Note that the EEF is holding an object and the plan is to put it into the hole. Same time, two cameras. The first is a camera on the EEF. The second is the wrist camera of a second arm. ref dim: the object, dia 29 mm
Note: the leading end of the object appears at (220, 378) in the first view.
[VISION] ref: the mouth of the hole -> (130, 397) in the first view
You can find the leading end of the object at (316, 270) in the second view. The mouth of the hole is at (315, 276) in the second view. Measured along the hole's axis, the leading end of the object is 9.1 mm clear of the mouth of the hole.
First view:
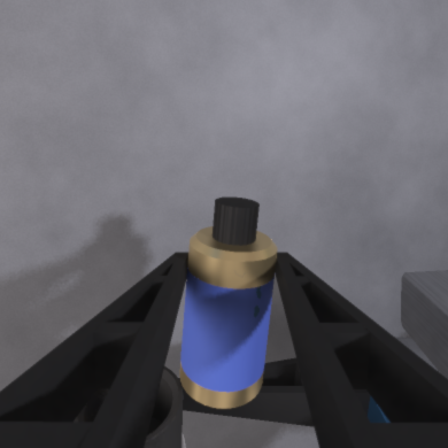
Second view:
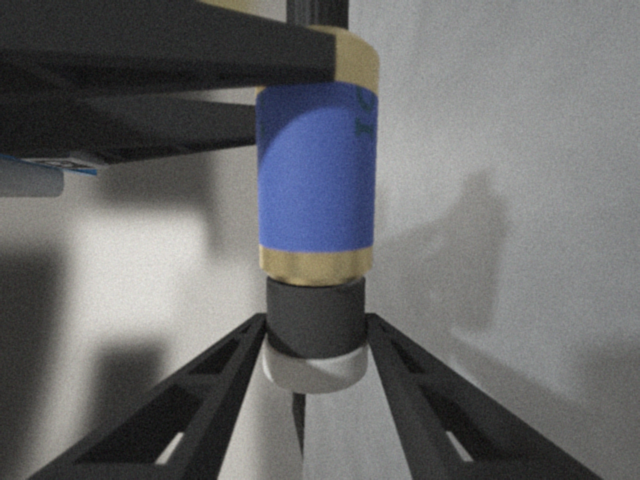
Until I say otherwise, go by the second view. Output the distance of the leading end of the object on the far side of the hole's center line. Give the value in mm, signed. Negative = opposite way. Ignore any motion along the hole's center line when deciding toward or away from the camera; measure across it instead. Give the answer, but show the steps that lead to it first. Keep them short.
The second view: leading end at (316, 270), hole at (315, 276)
The first view: leading end at (220, 378), hole at (130, 397)
Let g be the gap along the axis, d the offset away from the second view's camera, and s the offset to the right in the second view
s ≈ 0.2 mm
In the second view it looks 1.4 mm out along the axis: 0.97 g + 0.23 d = 1.4
In the first view it looks 30.6 mm across the axis (right is positive): -0.95 d + 0.3 s = 30.6
Solving: g = 9.1 mm, d = -32.1 mm
So: -32.1
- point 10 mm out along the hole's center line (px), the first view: (129, 372)
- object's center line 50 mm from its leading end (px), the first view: (233, 242)
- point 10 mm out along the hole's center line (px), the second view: (316, 250)
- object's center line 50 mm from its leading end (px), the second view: (317, 65)
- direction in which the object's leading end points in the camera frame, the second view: [-0.01, 0.99, 0.15]
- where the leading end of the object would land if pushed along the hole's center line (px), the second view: (316, 304)
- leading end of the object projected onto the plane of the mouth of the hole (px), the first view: (219, 401)
